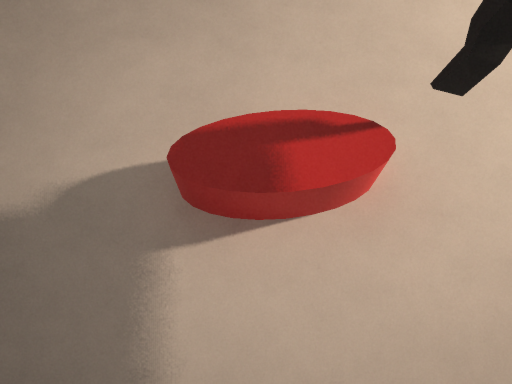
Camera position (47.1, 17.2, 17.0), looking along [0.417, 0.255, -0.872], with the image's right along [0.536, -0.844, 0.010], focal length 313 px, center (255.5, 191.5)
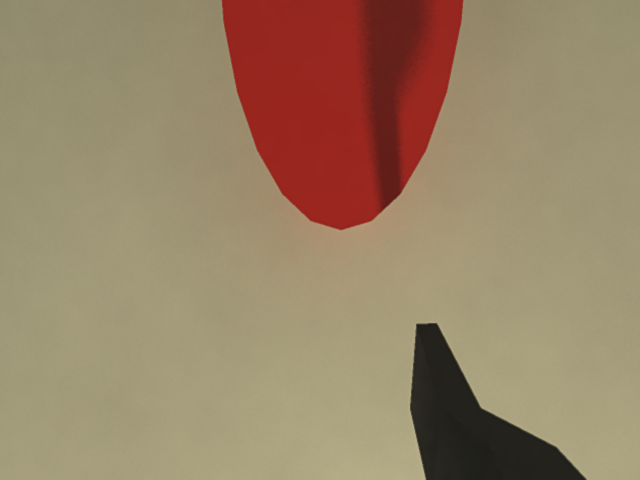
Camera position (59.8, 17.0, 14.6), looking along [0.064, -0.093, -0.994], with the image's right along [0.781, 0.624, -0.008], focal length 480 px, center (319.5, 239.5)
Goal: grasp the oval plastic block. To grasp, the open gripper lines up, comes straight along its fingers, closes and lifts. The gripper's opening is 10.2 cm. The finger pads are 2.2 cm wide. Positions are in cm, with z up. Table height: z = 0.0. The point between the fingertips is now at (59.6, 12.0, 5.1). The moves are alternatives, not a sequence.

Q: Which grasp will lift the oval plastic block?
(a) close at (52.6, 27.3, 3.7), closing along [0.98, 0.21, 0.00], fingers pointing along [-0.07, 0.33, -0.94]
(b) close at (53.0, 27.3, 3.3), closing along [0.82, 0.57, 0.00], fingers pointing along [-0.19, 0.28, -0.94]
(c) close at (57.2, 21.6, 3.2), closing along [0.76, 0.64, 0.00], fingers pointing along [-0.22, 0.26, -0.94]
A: (c)

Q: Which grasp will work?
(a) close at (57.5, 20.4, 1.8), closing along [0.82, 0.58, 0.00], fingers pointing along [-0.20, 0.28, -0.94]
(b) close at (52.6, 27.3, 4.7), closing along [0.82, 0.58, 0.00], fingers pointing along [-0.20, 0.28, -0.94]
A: (a)

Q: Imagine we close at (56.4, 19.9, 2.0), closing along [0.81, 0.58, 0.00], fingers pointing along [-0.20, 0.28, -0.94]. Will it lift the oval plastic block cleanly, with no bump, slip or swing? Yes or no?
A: Yes

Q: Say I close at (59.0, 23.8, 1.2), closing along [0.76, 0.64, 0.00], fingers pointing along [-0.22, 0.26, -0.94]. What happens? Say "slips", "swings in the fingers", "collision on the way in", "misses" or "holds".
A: collision on the way in

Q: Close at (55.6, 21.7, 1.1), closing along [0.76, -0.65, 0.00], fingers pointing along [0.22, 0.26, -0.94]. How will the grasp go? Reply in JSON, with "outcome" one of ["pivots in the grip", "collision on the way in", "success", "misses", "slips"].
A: {"outcome": "collision on the way in"}

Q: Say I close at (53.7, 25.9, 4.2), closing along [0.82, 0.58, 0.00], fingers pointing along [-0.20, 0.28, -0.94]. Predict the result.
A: The fingers miss it, and close on air.

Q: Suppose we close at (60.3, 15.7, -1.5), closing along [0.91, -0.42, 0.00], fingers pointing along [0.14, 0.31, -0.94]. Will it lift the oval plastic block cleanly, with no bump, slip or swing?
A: No.
